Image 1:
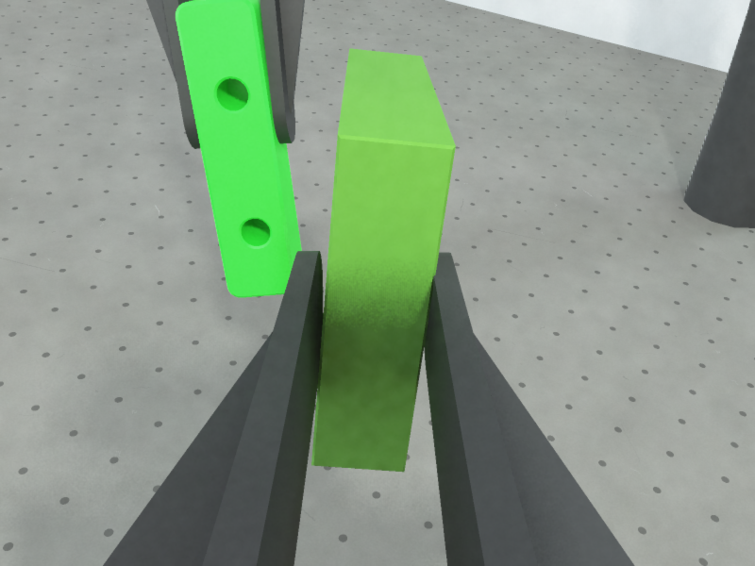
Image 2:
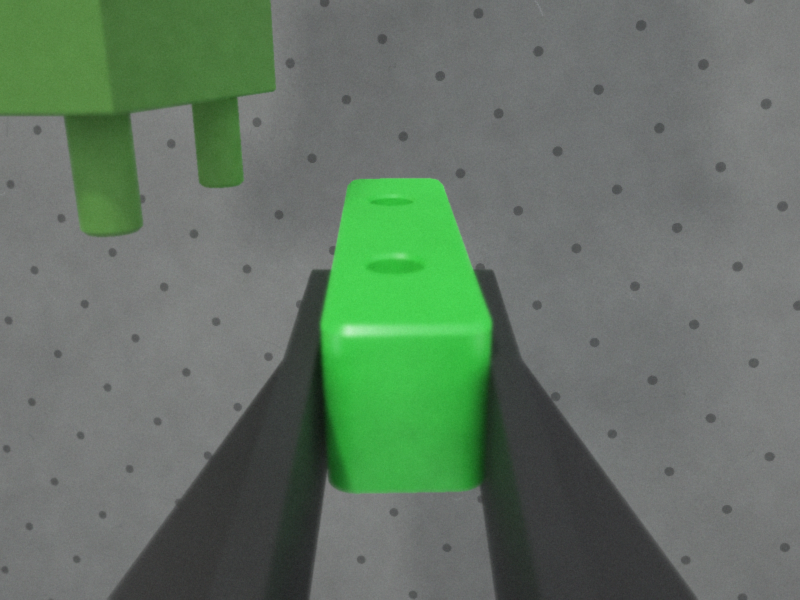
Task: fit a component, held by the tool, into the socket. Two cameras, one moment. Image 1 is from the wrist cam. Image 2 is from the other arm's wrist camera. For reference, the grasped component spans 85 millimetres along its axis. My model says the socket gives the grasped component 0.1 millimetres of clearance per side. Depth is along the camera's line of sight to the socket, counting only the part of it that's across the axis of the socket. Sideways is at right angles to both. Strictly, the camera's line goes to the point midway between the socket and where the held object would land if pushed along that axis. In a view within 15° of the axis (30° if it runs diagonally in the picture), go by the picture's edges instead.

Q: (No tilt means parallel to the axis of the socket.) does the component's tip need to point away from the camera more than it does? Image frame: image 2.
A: yes
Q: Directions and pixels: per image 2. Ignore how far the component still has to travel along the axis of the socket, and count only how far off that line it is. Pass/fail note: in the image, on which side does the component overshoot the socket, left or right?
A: Left
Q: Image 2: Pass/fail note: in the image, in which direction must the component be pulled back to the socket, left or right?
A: Right
